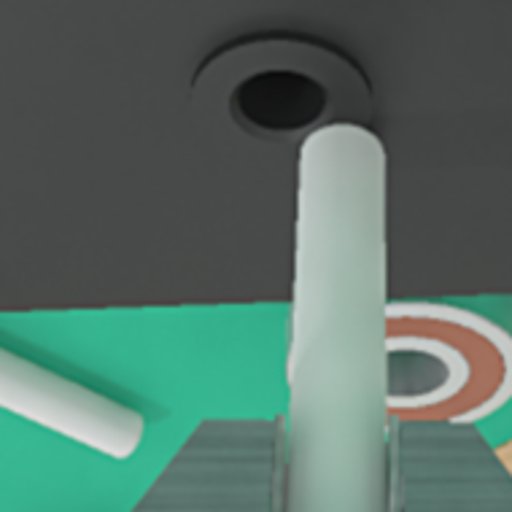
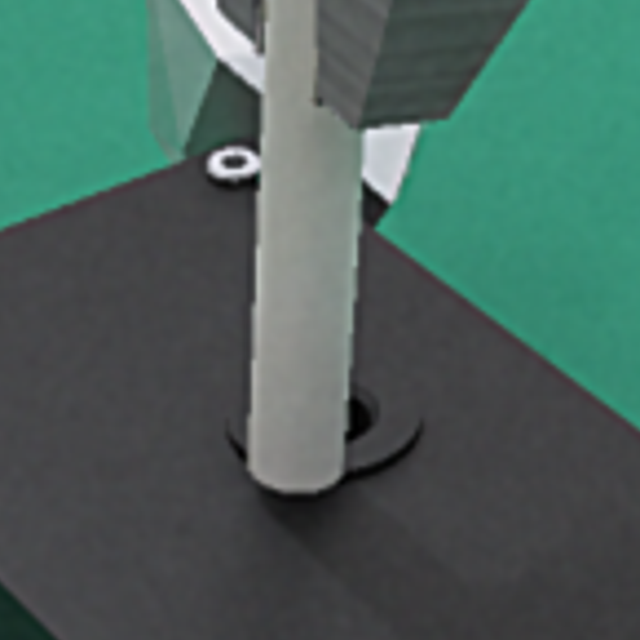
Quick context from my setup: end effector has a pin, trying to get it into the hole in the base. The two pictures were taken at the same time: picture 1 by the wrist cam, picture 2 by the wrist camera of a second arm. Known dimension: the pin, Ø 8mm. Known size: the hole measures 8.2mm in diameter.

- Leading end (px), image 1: (342, 156)
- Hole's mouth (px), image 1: (281, 107)
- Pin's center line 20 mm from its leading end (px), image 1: (339, 312)
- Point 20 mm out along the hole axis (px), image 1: (274, 279)
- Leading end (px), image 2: (295, 464)
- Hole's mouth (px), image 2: (323, 411)
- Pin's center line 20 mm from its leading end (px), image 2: (306, 255)
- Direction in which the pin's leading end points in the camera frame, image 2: [-0.09, 0.78, 0.62]
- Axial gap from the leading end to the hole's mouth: 0.6 mm
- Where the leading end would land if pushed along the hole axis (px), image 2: (296, 469)
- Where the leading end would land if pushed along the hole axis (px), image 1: (342, 152)
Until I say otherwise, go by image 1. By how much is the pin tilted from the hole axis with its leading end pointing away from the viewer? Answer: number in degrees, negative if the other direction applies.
6
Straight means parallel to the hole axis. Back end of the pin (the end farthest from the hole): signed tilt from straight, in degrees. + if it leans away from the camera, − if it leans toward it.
-6°
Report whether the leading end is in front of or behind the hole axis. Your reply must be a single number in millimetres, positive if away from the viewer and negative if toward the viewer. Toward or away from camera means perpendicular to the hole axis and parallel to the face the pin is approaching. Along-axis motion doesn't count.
6.0
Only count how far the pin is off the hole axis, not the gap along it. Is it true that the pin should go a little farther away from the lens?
No
